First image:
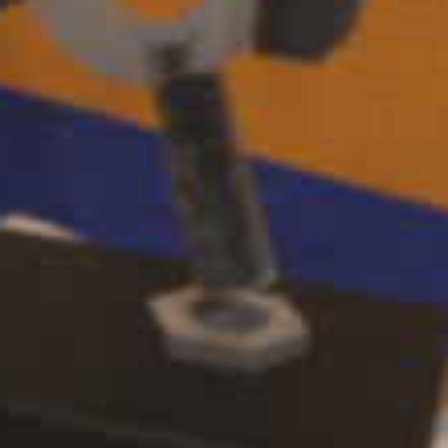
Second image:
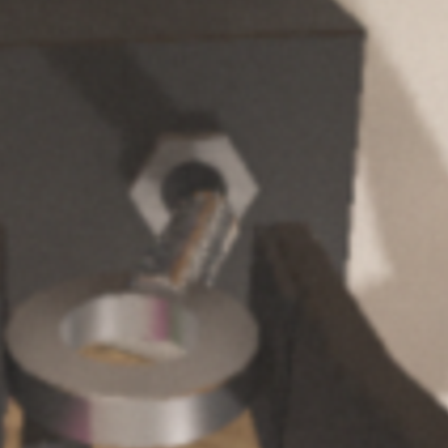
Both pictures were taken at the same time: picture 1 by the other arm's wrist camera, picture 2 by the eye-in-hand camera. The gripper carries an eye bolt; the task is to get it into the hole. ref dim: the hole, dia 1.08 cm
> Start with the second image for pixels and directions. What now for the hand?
Tilt the eye bolt's tail end 19° right and 8° farther from the camera, pivoting on its tip. Move the eye bolt 1 mm left and 3 mm closer to the camera. Then guide it straight in.

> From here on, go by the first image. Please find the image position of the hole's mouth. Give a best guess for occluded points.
(227, 315)

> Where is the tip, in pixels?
(238, 286)

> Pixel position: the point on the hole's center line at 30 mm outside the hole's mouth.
(253, 76)

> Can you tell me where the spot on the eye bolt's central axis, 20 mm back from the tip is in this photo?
(197, 125)

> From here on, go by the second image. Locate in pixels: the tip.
(206, 219)

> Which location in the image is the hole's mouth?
(193, 192)

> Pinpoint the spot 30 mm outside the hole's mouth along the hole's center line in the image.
(222, 285)

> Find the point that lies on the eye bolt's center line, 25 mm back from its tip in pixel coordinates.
(165, 291)

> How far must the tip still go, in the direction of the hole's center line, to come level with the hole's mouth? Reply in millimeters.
5 mm

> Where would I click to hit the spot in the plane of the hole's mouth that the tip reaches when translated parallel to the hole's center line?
(202, 206)

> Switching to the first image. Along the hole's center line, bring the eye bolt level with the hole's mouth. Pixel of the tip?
(234, 324)

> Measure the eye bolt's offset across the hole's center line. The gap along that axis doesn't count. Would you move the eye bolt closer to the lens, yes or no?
No

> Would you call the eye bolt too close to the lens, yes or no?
Yes
